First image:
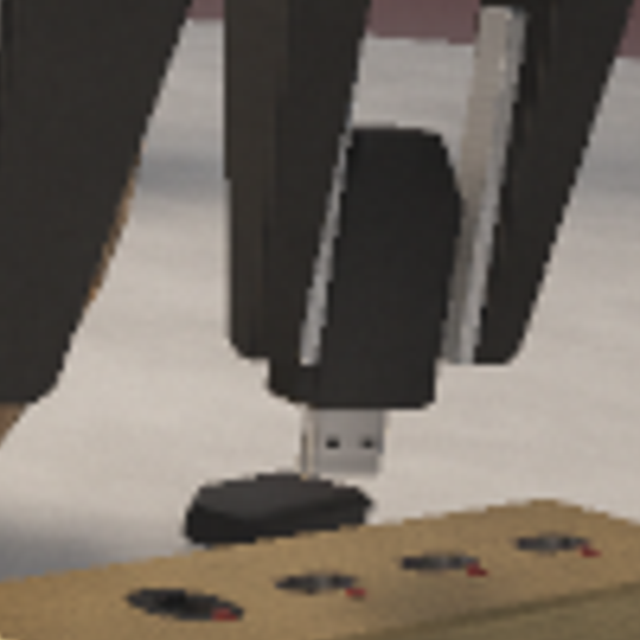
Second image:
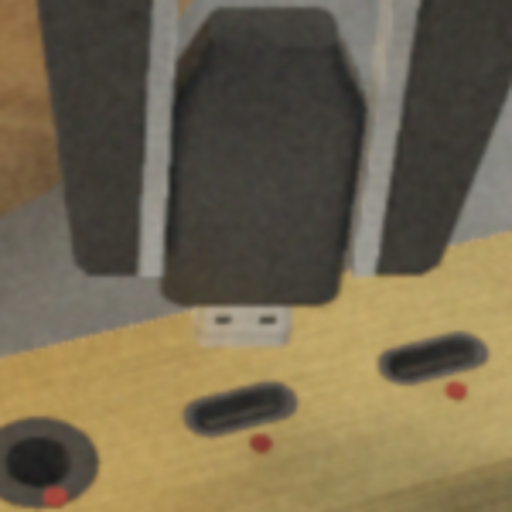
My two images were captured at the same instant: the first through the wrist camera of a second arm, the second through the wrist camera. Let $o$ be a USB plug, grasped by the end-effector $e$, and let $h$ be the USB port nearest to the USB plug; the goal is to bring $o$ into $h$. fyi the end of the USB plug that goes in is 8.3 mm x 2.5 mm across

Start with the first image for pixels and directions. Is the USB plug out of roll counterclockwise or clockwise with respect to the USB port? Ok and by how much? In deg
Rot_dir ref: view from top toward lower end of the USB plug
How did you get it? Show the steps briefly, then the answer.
Across its lower end, its midline runs from [299, 475] to [375, 475]
Matched to the USB port, that would run from [309, 479] to [365, 471]
So it's rolled about 19° clockwise
Answer: Clockwise, 19°
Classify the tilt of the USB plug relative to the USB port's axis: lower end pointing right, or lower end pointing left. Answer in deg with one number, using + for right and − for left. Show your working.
Lower end at [337, 475]
30 mm back along its center line: [386, 147]
If it were straight, that would be at [386, 147]
The difference has a component of 0.0 px left
At about 11.62 px/mm, that's 0.0 / 11.62 = 0.0 mm
Its top leans asin(0.0 / 30) = 0° that way
Answer: 0
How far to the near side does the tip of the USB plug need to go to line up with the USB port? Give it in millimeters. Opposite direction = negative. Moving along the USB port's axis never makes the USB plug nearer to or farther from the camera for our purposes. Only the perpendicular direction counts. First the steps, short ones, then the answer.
The first image: lower end at [337, 475], USB port at [316, 583]
The second image: lower end at [241, 338], USB port at [240, 409]
Let g be the gap along the axis, d the offset away from the first image's camera, and s the offset to the right in the first image
s ≈ 0.4 mm
In the first image it looks 10.0 mm out along the axis: 0.97 g + 0.24 d = 10.0
In the second image it looks 5.9 mm out along the axis: 0.68 g + 0.65 d - 0.33 s = 5.9
Solving: g = 10.8 mm, d = -2.0 mm
Answer: -2.0
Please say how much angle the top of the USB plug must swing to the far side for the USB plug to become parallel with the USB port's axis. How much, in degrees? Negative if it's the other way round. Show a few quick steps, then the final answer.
If it were straight, the USB plug would be seen about 78° from end-on
It's seen about 78° from end-on
Its top leans 78 - 78 = 0°
Answer: 0
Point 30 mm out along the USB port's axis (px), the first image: [363, 263]
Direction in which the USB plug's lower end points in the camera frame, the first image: [-0.08, 0.96, 0.26]
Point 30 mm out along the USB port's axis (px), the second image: [268, 143]
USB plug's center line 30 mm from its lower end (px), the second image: [271, 44]
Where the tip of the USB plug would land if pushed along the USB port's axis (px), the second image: [232, 425]
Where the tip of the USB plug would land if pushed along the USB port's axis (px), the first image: [320, 589]
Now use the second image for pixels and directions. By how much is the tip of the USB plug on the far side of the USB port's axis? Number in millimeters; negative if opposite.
-2.0
